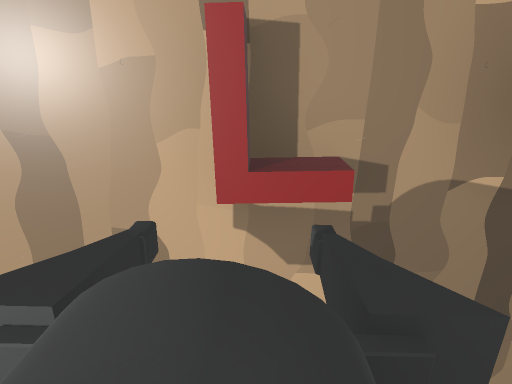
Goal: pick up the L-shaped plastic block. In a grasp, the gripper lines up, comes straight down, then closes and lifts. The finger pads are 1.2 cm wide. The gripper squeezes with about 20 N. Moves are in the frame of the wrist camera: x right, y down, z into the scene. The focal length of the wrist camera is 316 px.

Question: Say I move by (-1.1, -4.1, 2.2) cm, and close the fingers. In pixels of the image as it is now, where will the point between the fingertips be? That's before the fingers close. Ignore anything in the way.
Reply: (214, 149)

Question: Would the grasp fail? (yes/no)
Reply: yes

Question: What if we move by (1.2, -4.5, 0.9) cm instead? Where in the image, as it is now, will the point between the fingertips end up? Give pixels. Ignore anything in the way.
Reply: (262, 137)

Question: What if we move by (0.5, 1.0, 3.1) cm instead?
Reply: (247, 249)
